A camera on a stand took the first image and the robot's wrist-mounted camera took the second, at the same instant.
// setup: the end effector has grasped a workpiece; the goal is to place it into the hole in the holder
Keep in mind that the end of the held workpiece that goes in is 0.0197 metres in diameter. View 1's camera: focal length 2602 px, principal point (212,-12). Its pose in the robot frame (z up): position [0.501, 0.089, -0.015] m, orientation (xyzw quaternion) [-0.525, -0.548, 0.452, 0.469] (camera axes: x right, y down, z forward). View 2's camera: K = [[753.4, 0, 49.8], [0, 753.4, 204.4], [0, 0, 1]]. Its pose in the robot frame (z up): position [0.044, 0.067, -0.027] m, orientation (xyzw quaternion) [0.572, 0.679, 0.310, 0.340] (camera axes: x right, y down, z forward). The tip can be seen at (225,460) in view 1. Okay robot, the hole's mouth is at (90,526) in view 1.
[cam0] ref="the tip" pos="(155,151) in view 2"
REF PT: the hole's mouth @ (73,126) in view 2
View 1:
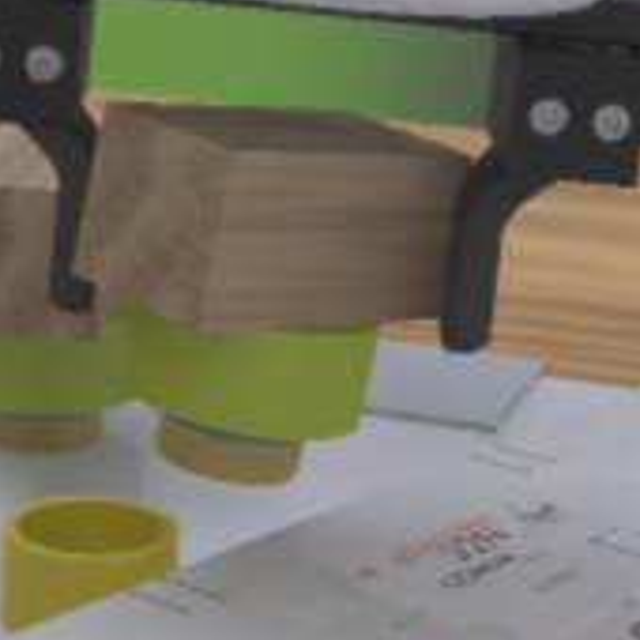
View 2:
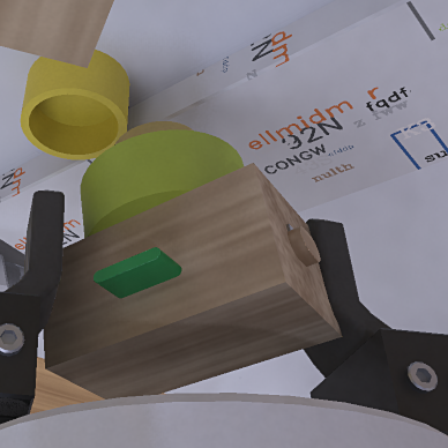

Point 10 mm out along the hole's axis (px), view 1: (93,454)
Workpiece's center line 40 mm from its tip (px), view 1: (283,173)
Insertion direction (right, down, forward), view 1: [-0.04, 0.99, 0.15]
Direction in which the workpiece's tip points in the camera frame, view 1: [-0.19, 0.97, 0.12]
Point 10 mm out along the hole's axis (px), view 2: (69,161)
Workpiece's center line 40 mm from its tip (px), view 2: (185,321)
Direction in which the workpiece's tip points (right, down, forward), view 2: [-0.05, -0.81, 0.59]
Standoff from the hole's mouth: 8.0 mm
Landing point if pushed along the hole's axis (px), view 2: (156,122)
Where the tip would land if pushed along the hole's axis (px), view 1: (223,518)
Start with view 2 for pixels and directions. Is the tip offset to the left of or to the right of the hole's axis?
Right
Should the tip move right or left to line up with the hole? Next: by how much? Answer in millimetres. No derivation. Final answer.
Left, 18.1 mm
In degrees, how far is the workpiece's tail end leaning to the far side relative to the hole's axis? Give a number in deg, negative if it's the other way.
-1
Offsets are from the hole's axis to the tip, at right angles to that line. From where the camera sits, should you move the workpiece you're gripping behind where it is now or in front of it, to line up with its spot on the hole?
Behind
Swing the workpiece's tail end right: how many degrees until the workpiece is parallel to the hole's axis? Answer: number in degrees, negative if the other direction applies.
-9
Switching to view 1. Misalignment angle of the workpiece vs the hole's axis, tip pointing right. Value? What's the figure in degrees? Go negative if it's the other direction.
-9
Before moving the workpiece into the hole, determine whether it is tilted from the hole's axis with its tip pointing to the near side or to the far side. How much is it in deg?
Near side, 2 deg
